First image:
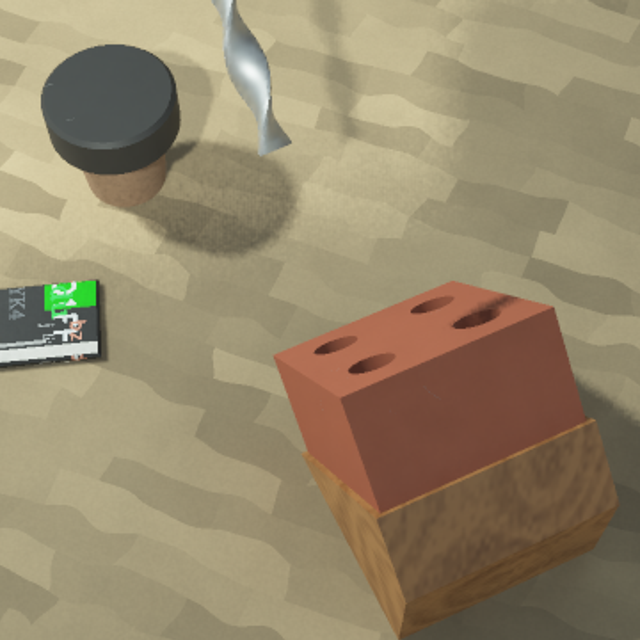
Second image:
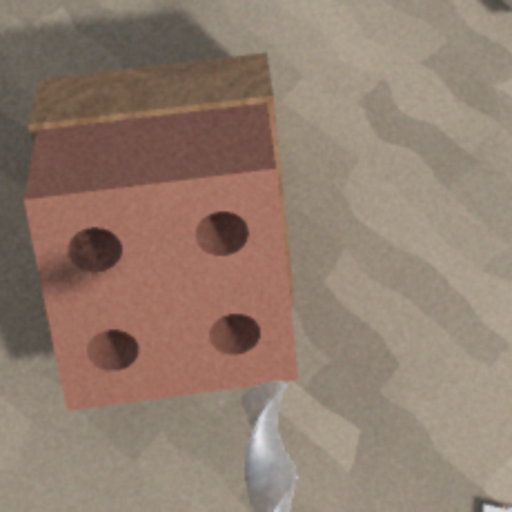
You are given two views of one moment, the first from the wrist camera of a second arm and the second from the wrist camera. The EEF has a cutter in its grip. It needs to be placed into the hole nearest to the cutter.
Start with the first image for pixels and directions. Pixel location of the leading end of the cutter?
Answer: (275, 149)

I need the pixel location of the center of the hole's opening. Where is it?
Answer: (371, 363)

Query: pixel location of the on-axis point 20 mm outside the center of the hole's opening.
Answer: (336, 259)

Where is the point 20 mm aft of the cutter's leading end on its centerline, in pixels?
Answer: (235, 31)

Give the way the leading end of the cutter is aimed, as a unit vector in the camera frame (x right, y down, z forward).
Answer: [0.33, 0.90, 0.30]

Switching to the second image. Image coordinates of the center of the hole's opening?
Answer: (222, 234)

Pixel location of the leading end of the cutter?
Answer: (263, 392)

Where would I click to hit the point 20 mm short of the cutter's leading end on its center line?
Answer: (274, 504)

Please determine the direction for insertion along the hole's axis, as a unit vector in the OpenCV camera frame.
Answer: [-0.11, -0.40, 0.91]

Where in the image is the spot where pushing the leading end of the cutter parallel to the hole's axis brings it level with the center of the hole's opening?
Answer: (247, 220)

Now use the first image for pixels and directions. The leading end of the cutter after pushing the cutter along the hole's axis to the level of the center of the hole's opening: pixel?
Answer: (353, 375)

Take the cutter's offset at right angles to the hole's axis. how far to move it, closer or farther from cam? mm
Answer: farther, 3.2 mm

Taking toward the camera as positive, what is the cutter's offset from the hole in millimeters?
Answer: 3.2 mm

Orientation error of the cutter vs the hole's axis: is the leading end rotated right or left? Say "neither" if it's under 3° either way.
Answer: neither

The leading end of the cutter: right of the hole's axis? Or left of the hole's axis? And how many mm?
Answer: Left, 3.8 mm

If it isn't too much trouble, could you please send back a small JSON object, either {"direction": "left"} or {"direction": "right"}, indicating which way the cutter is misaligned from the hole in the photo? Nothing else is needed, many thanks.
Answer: {"direction": "left"}
